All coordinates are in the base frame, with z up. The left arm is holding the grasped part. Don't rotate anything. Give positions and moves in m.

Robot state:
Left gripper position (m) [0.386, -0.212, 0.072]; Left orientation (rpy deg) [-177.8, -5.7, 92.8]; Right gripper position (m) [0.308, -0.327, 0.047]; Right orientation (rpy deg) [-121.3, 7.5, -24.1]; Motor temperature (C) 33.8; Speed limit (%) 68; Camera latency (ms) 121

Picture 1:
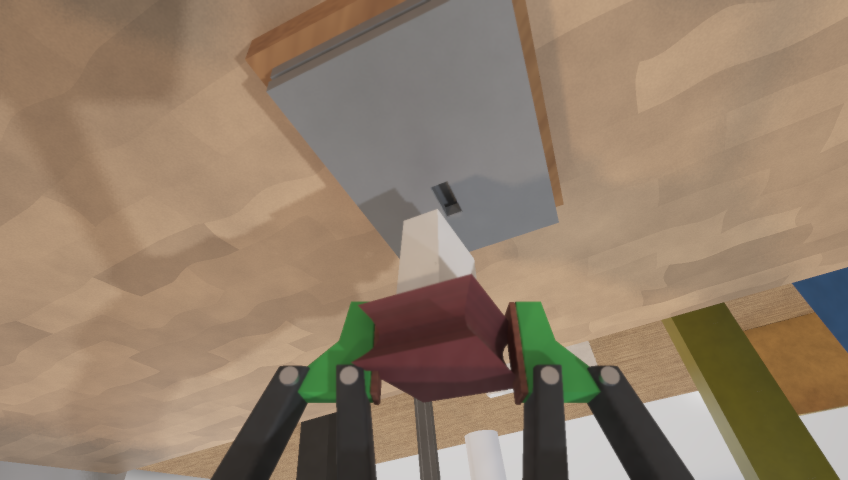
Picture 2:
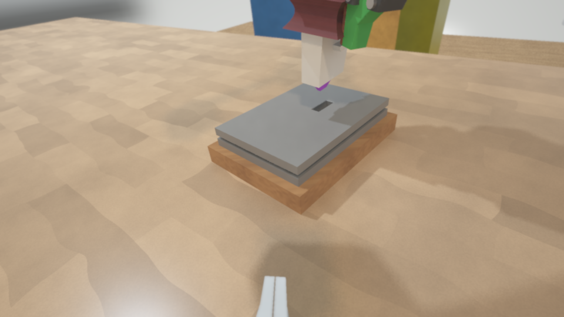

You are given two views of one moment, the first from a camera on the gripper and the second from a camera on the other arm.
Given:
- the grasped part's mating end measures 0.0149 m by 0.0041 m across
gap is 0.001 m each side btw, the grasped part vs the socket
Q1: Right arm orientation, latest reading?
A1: [-121.3, 7.5, -24.1]
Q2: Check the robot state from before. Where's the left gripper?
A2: [0.386, -0.212, 0.072]
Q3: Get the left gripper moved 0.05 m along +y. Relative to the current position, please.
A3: [0.000, 0.050, 0.000]
